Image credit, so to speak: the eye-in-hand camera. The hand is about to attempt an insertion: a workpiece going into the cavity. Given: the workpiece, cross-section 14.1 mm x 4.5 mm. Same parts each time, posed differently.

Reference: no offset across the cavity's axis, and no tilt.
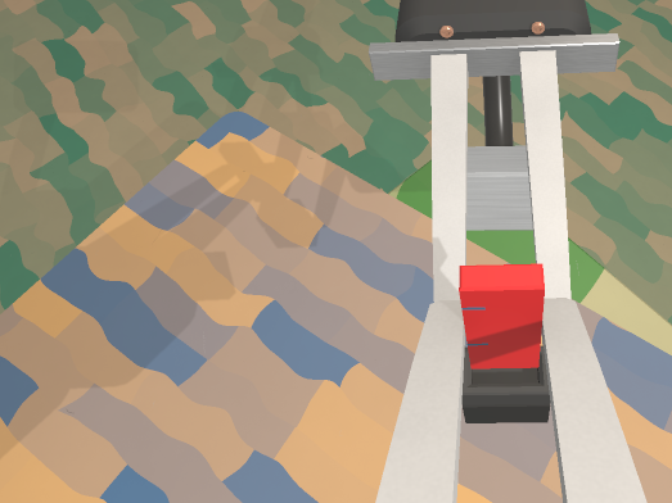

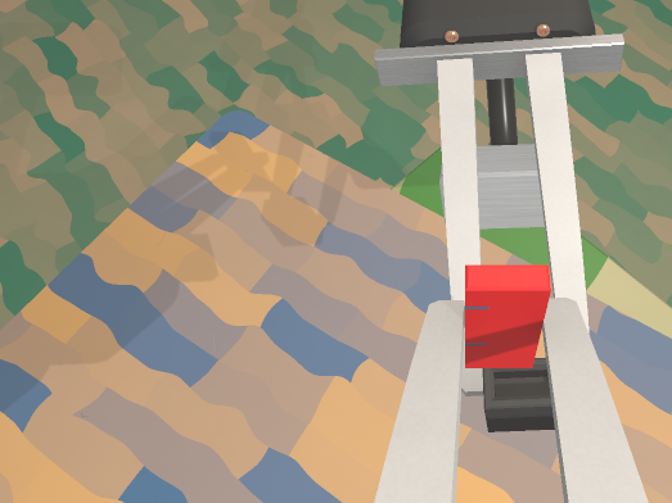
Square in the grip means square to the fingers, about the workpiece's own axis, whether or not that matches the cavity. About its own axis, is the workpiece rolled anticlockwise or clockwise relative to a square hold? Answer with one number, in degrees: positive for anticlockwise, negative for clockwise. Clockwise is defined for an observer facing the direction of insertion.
0.0
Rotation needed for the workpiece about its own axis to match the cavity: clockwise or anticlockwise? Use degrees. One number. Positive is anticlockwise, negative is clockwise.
1.5
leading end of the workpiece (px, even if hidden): (498, 357)

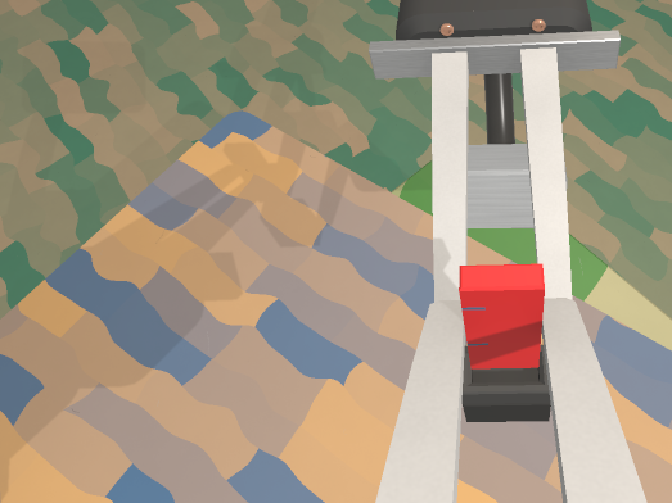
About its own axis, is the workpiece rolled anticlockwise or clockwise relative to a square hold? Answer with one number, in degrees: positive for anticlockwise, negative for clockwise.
0.0
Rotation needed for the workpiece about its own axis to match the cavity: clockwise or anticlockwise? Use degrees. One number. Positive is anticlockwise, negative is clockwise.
0.0
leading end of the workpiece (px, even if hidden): (504, 357)

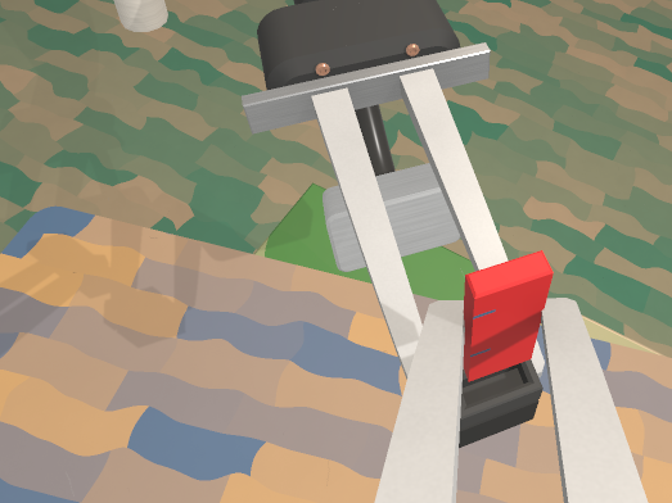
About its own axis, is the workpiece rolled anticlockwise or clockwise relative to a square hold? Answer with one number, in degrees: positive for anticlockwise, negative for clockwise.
20.0
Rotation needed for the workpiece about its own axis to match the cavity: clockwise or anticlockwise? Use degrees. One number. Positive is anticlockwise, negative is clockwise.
0.0
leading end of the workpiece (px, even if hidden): (496, 360)

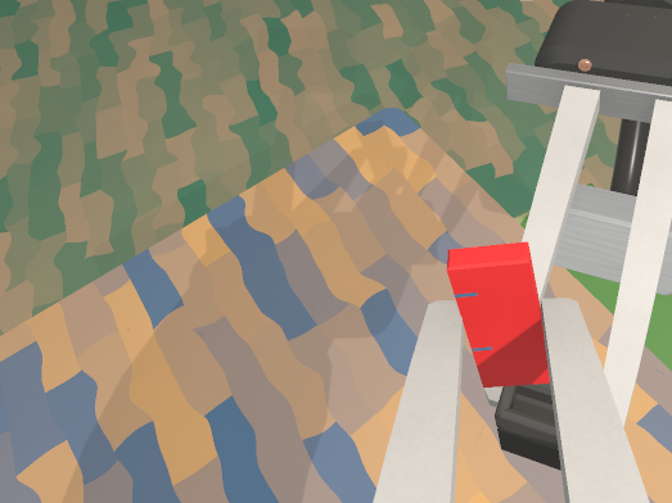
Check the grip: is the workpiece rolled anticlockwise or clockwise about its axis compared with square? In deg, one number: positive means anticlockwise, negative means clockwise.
-0.8
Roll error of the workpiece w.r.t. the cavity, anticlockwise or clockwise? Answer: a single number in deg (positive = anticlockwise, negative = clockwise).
19.1
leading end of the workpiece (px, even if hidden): (517, 375)
